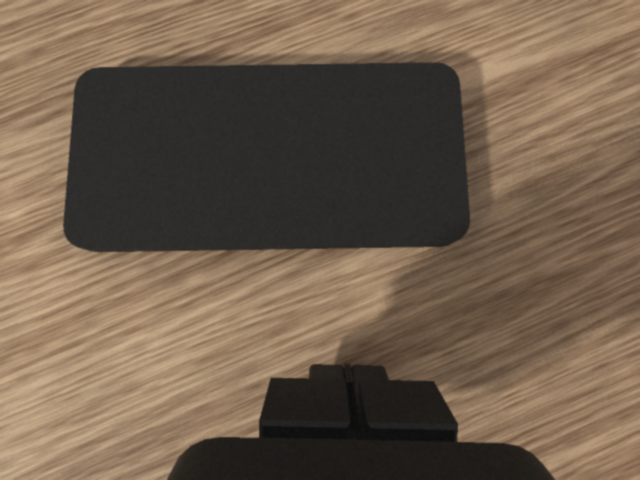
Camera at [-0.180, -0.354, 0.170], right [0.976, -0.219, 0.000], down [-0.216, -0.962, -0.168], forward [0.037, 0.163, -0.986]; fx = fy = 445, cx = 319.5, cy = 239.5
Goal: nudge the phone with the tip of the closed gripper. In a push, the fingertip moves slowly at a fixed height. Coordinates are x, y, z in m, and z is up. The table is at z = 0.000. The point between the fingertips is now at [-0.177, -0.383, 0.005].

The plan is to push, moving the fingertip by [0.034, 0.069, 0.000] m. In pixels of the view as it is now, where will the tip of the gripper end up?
[390, 190]

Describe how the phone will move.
It slides, and turns counterclockwise by about 20° (seen from above).

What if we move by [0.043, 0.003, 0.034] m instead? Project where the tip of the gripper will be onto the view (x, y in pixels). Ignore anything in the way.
[498, 369]

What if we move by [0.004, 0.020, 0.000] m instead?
[343, 334]
